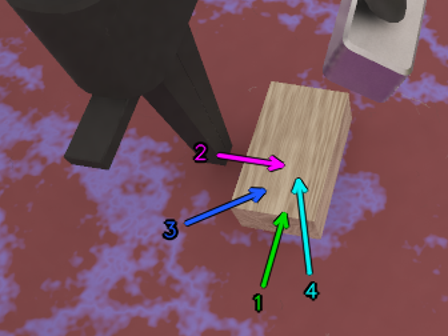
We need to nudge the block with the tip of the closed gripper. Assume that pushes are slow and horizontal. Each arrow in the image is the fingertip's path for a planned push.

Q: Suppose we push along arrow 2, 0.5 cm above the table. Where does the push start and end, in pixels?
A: From [219, 155] to [281, 165]

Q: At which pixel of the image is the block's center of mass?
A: [295, 159]

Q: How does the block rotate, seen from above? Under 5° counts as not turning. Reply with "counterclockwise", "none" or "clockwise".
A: none
